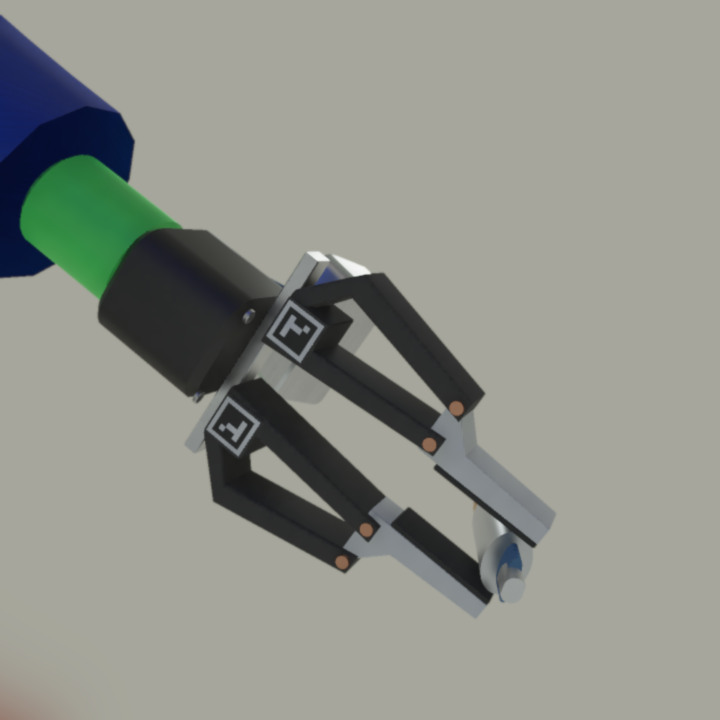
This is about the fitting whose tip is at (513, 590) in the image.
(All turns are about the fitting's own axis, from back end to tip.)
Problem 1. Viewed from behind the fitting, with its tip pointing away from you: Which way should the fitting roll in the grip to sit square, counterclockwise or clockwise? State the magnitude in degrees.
17.6° counterclockwise

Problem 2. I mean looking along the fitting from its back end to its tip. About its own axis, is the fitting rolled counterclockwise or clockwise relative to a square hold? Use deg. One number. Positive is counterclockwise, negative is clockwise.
-17.6
